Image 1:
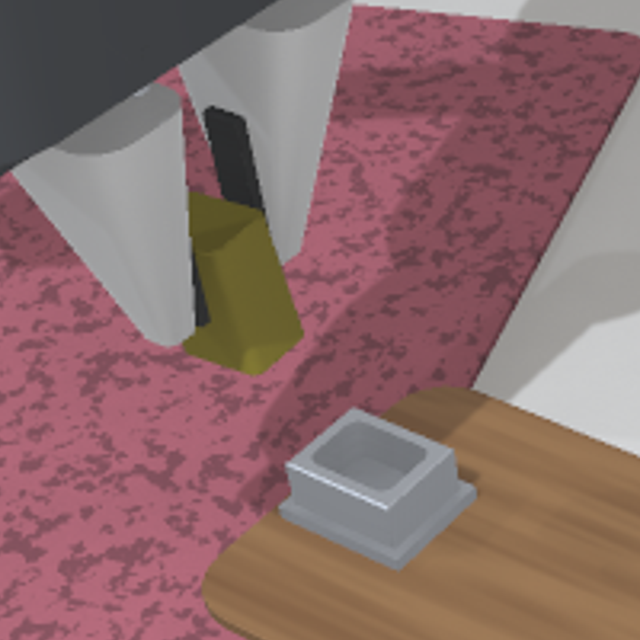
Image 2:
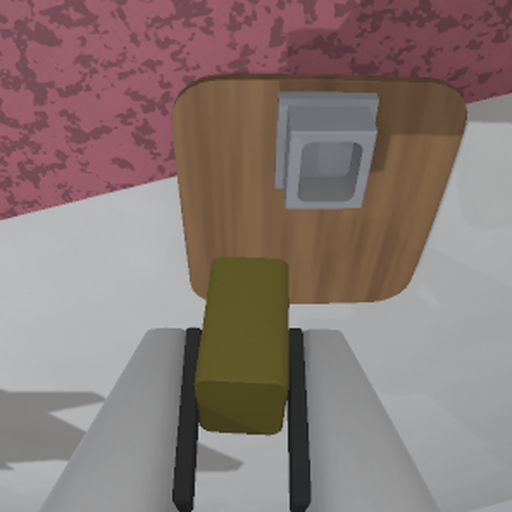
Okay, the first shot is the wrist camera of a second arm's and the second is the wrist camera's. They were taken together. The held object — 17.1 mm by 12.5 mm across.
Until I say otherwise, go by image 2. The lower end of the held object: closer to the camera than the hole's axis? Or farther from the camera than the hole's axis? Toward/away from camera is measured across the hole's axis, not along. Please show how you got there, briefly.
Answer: Image 2: leading end at [249, 290], hole at [329, 173]
Image 1: leading end at [245, 343], hole at [369, 455]
Let g be the gap along the axis, d the offset away from image 2's camera, and s the offset to the right in image 2
s ≈ -17.3 mm
In image 2 it looks 17.3 mm out along the axis: 0.68 g + 0.73 d + 0.08 s = 17.3
In image 1 it looks 20.7 mm out along the axis: 0.77 g - 0.4 d + 0.49 s = 20.7
Solving: g = 34.5 mm, d = -6.5 mm
Final answer: Closer
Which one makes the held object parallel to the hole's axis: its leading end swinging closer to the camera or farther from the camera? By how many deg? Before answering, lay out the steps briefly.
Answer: If it were straight, the held object would be seen about 55° from end-on
It's seen about 50° from end-on
Its rear end leans 55 - 50 = 5° closer to the camera, so its leading end points farther from the camera
Final answer: Closer, 5 deg
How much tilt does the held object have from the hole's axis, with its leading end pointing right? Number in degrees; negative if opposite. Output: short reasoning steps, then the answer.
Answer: Leading end at [249, 290]
20 mm back along its center line: [242, 393]
If it were straight, that would be at [249, 398]
The difference has a component of 5.8 px left
At about 6.8 px/mm, that's 5.8 / 6.8 = 0.9 mm
Its rear end leans asin(0.9 / 20) = 3° that way, so its leading end points right
Final answer: 3
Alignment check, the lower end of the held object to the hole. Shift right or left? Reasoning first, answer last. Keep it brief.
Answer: Leading end at [249, 290], hole at [329, 173]
Gap along the axis ≈ 34.4 mm
Pushed straight in, it lands at [248, 159]
Its miss has a component of 79.0 px left
Scale that way ≈ 4.57 px/mm
Offset = 79.0 / 4.57 = 17.3 mm
Final answer: Right
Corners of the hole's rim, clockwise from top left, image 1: [305, 459], [354, 417], [433, 451], [385, 494]
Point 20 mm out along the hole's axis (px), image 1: [352, 364]
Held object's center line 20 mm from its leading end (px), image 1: [206, 237]
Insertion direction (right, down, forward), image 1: [0.04, 0.70, 0.72]
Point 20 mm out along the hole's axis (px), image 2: [341, 241]
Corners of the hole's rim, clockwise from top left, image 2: [302, 141], [364, 142], [352, 201], [296, 202]
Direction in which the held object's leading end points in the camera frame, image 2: [0.09, -0.59, 0.80]
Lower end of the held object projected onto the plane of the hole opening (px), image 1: [283, 505]
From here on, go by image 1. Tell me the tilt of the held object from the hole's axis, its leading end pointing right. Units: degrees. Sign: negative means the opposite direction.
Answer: 6
